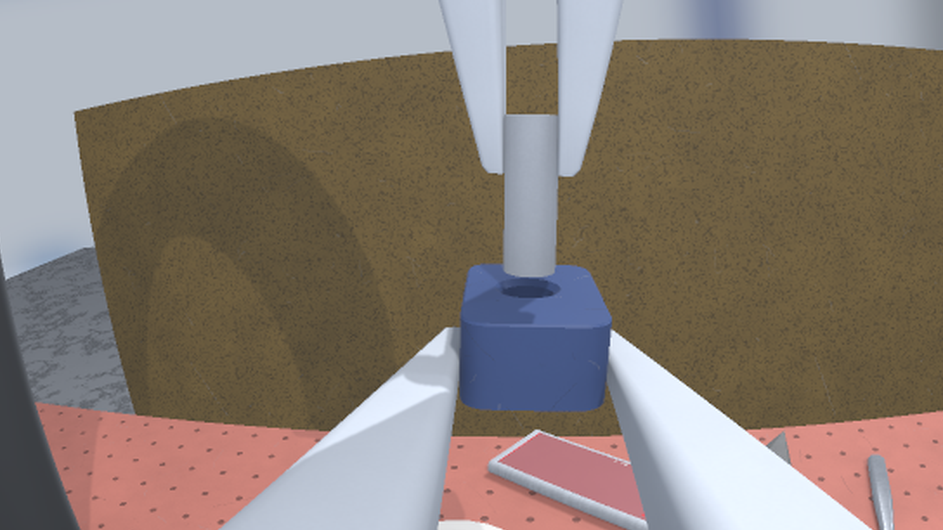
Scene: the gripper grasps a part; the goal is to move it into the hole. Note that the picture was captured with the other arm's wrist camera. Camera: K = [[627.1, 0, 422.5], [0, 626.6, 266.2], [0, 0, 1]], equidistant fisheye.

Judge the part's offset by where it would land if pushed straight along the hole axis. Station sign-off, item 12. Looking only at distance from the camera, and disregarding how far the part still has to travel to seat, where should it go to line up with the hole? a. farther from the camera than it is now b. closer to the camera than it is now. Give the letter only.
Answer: b

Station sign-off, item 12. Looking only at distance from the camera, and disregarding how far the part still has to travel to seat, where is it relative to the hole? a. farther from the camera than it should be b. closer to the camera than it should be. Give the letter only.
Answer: a

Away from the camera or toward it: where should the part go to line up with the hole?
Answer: Toward it
